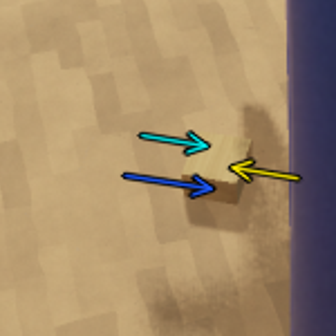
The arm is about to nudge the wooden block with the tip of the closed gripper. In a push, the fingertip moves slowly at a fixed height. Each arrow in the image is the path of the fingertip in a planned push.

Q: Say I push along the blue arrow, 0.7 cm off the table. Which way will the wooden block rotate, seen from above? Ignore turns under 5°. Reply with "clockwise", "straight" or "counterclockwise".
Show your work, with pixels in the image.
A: The push goes from (125, 175) to (211, 188).
In the image, it goes mostly right.
The center of mass is at (217, 167).
The push's line passes below the center of mass.
Pushing right, below the center of mass, turns it counterclockwise.
Answer: counterclockwise
